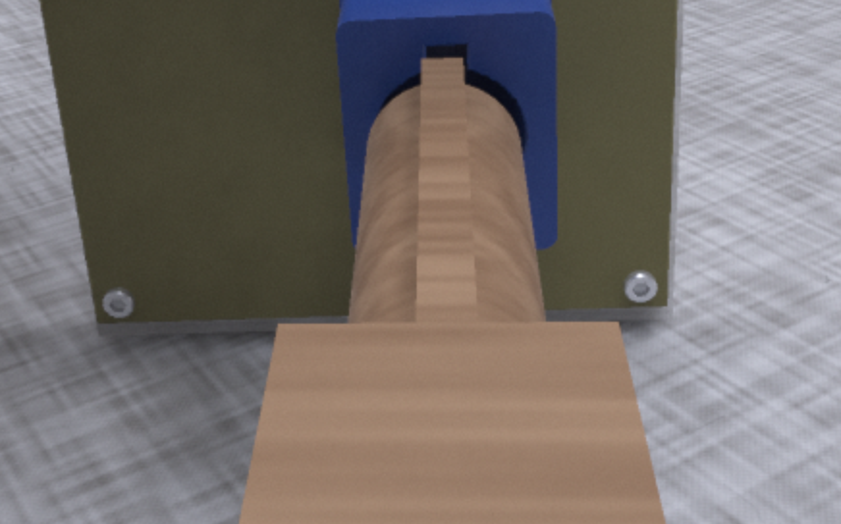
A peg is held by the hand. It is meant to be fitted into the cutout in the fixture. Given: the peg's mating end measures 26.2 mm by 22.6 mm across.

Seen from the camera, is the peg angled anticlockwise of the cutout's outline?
No

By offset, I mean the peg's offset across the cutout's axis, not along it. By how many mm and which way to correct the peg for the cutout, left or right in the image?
1.0 mm right
